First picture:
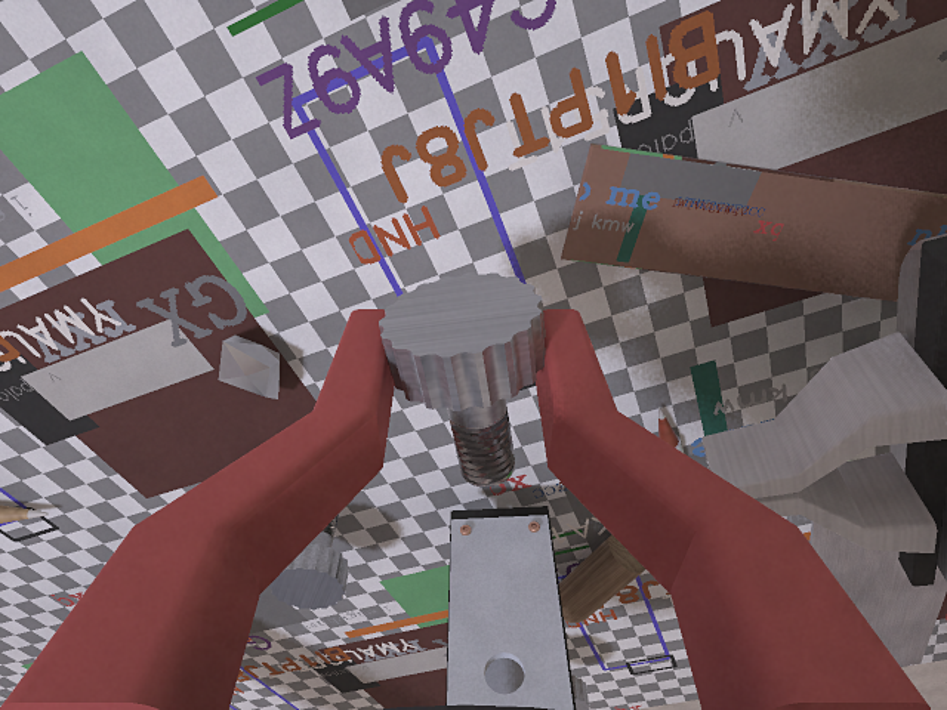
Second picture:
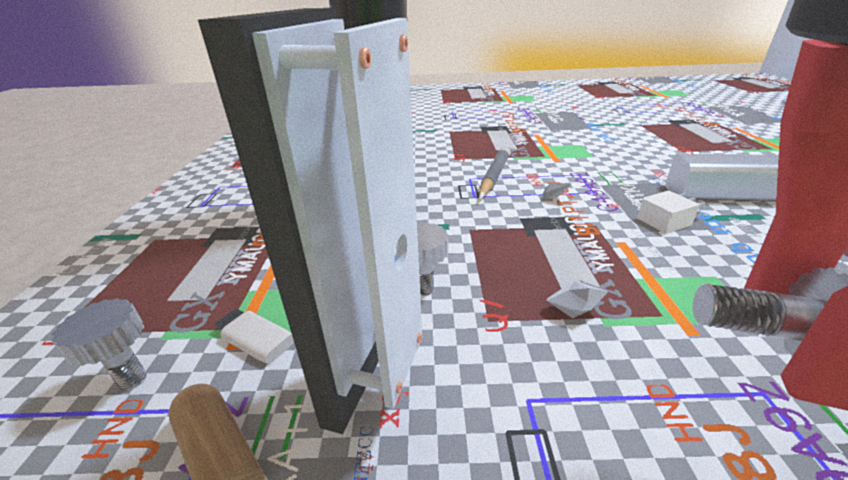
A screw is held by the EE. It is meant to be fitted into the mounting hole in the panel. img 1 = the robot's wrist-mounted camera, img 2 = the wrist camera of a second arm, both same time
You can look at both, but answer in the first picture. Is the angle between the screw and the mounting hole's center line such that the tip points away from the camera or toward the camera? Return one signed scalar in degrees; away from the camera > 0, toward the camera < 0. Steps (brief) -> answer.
If it were straight, the screw would be seen about 42° from end-on
It's seen about 45° from end-on
Its back end leans 45 - 42 = 3° away from the camera, so its tip points toward the camera
Final answer: -3

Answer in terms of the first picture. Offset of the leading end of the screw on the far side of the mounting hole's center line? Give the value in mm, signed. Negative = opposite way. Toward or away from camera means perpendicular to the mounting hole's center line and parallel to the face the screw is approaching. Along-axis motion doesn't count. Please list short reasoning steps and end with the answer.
The first picture: tip at (488,468), mounting hole at (504,672)
The second picture: tip at (702,304), mounting hole at (401,252)
Let g be the gap along the axis, d the offset away from the first picture's camera, and s the offset to the right in the first picture
s ≈ 0.1 mm
In the first picture it looks 38.5 mm out along the axis: 0.41 g + 0.91 d = 38.5
In the second picture it looks 84.0 mm out along the axis: 0.95 g + 0.19 d - 0.24 s = 84.0
Solving: g = 87.9 mm, d = 2.7 mm
Final answer: 2.7

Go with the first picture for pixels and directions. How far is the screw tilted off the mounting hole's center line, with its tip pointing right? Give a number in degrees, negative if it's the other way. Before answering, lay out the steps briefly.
Tip at (488,468)
30 mm back along its center line: (467,351)
If it were straight, that would be at (478,354)
The difference has a component of 11.7 px left
At about 5.51 px/mm, that's 11.7 / 5.51 = 2.1 mm
Its back end leans asin(2.1 / 30) = 4° that way, so its tip points right
Final answer: 4
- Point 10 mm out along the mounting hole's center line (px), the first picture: (503,656)
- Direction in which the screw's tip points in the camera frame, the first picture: [0.15, 0.81, 0.57]
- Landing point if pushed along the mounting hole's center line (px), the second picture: (401,258)
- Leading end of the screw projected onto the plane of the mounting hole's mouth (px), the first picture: (504,664)
